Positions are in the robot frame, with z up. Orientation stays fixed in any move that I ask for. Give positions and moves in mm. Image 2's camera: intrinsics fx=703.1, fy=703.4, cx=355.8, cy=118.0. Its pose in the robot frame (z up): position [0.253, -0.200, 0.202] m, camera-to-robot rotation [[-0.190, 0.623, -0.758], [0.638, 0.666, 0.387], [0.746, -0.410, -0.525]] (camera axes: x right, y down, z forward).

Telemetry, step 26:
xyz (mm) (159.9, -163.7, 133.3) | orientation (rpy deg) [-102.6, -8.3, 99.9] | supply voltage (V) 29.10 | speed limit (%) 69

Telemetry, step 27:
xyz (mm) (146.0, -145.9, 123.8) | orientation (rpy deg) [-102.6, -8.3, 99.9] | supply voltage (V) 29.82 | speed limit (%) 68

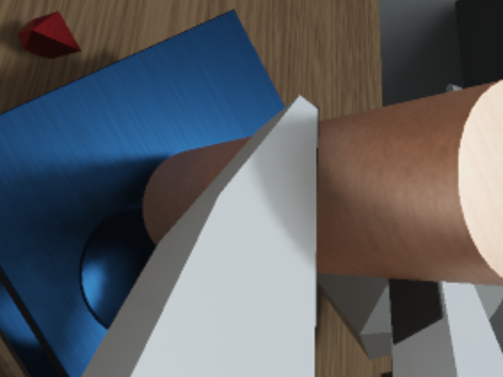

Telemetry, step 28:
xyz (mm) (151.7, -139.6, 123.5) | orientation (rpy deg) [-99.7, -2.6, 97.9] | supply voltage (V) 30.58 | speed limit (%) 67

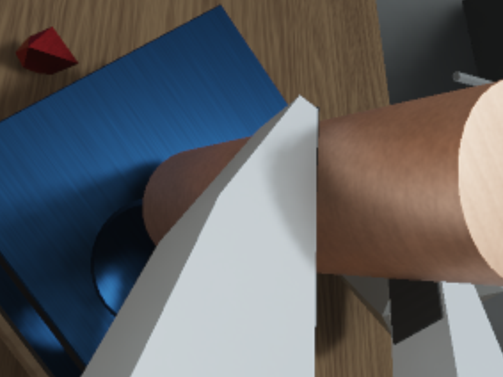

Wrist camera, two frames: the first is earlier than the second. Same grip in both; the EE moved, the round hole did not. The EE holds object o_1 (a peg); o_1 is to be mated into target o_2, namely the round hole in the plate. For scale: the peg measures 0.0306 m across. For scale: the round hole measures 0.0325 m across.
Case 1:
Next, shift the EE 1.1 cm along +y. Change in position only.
(0.0, 11.0, 0.0)
